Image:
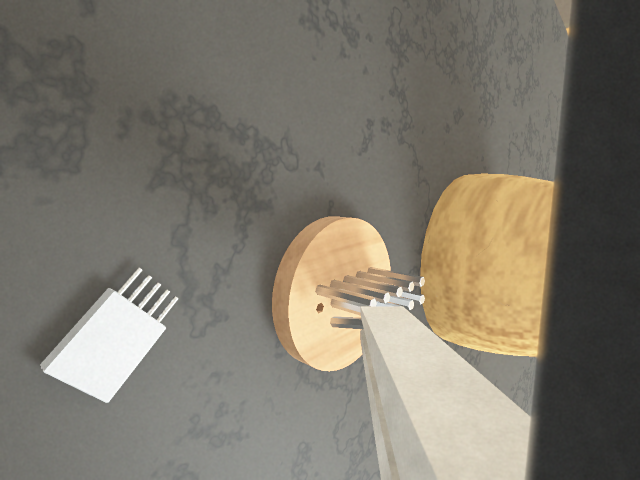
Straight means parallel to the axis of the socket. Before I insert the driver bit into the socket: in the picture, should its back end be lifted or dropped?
Dropped
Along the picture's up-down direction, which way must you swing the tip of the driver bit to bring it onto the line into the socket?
Upward
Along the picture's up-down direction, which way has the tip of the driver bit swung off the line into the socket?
Downward
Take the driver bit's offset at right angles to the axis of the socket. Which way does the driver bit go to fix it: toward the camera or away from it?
Away from the camera, 1.0 mm.
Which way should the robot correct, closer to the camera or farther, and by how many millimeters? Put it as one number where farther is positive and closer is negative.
+1.0 mm
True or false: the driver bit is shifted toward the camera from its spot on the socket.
True
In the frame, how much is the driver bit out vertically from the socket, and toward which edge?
3.3 mm, toward the bottom edge
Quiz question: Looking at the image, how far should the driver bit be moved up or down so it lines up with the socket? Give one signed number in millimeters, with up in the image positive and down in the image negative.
+3.3 mm
